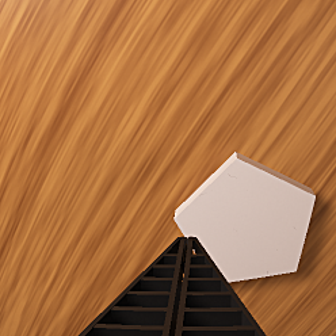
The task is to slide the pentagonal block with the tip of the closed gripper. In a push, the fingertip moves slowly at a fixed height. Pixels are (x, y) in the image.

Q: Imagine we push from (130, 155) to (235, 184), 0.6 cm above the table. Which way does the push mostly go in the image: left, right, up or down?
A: right

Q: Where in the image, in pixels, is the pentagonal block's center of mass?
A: (247, 223)

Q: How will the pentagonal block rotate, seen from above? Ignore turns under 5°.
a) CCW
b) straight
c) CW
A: c
